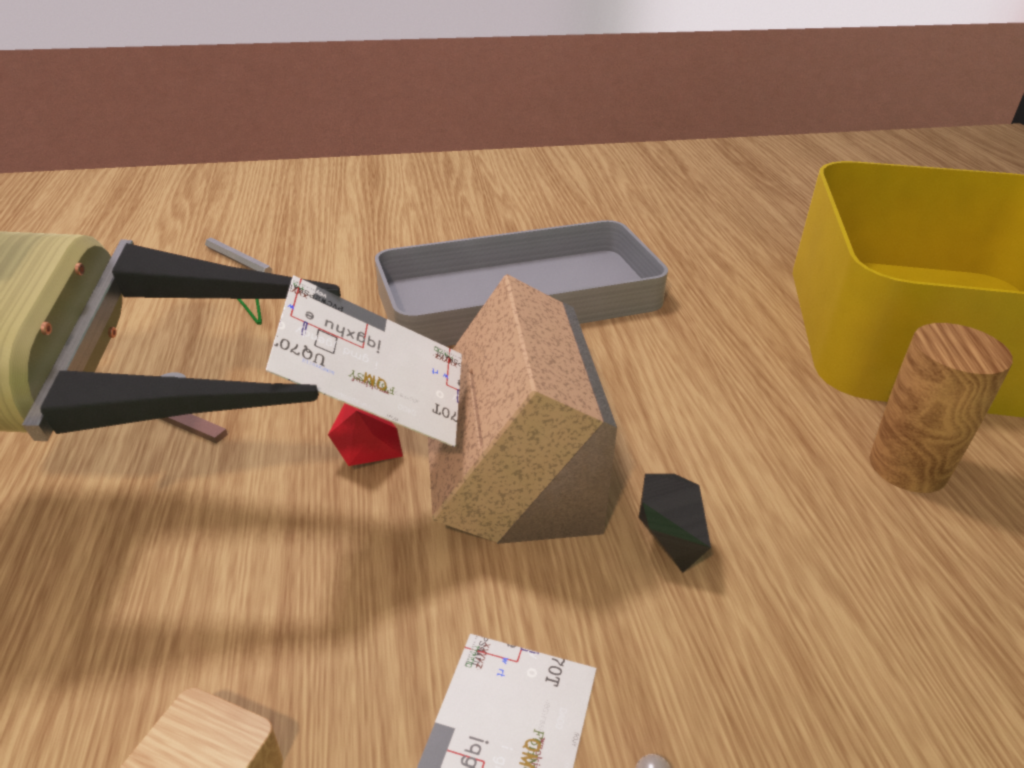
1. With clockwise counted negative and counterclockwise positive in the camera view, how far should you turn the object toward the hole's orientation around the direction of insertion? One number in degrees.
+15°
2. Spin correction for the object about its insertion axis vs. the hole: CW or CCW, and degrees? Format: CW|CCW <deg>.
CCW 15
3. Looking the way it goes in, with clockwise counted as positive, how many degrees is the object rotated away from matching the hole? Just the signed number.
+15
